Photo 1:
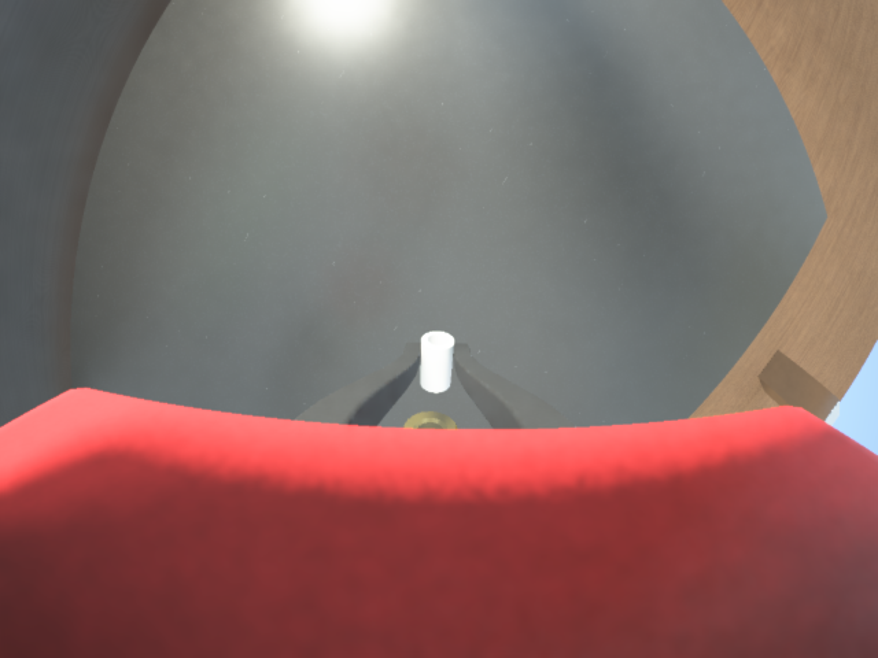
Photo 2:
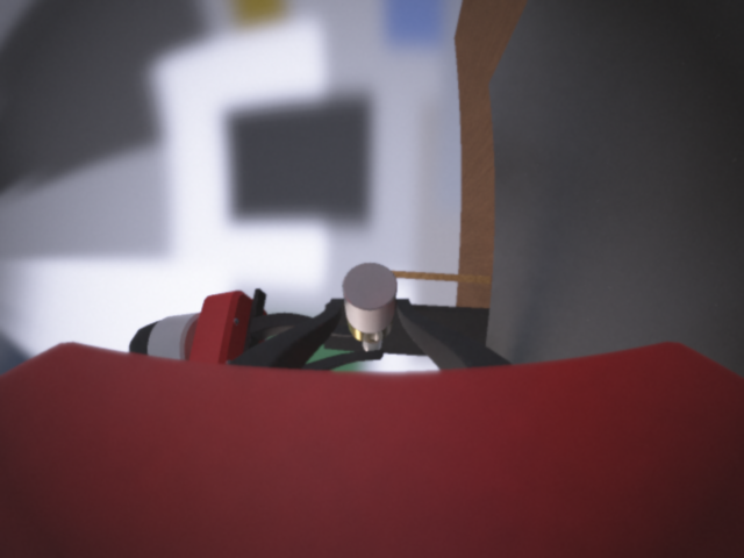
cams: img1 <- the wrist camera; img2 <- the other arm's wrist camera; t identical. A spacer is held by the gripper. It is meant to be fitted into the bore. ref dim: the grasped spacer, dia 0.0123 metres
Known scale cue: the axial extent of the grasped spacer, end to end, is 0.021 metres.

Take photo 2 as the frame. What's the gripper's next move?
Move the spacer 1.6 mm left and 1.7 mm closer to the camera. Then slide it straight in.
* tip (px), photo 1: [435, 382]
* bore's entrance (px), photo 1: [430, 429]
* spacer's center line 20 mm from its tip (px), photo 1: [437, 341]
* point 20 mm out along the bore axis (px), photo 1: [430, 395]
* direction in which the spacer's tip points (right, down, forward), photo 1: [-0.05, 0.85, 0.52]
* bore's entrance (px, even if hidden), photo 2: [370, 322]
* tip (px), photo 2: [373, 335]
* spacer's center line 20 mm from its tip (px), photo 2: [372, 344]
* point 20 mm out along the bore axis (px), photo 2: [370, 334]
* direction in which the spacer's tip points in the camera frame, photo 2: [0.02, -0.48, -0.88]
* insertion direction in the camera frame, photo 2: [-0.01, -0.51, -0.86]
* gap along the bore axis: 25.6 mm
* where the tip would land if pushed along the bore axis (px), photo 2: [373, 319]
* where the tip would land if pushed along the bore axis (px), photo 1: [434, 427]
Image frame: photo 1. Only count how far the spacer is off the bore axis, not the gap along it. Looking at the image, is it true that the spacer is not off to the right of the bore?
No
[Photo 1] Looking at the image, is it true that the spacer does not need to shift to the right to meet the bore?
Yes
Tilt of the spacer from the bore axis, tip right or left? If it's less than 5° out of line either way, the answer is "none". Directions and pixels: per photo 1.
none
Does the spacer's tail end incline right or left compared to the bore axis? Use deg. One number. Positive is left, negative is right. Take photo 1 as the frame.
-2
